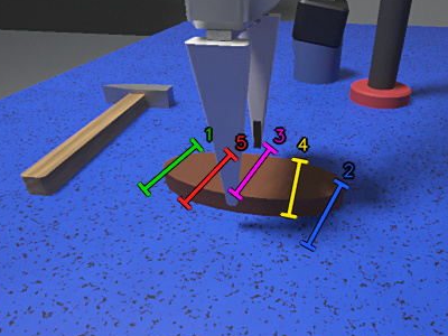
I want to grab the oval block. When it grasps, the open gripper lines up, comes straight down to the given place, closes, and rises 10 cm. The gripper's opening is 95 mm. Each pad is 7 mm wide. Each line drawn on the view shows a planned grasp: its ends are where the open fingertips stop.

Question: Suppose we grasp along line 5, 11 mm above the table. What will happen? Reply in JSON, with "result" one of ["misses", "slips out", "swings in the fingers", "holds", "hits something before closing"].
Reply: {"result": "holds"}
